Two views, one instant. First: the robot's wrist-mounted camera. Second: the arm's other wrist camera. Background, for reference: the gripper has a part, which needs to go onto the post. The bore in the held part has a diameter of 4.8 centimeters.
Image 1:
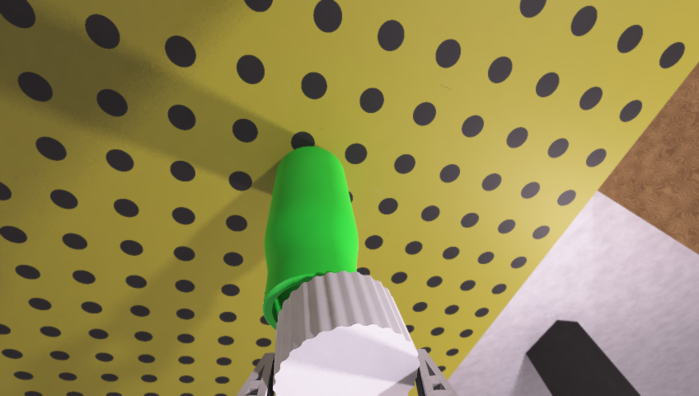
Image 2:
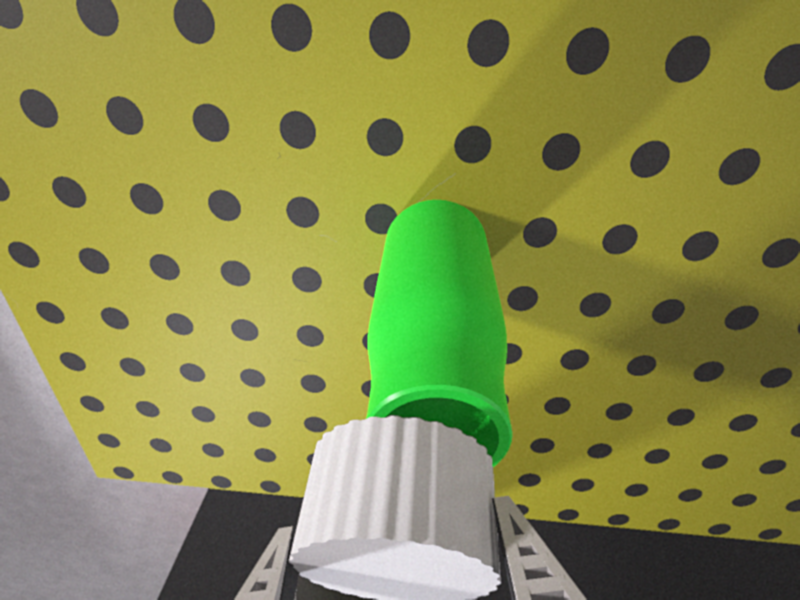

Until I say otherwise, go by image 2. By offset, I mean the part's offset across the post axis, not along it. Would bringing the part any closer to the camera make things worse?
No
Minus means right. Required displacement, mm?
-10.5 mm
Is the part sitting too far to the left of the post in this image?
Yes
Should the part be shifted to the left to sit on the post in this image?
No
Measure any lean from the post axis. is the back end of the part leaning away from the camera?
yes
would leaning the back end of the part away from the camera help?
no
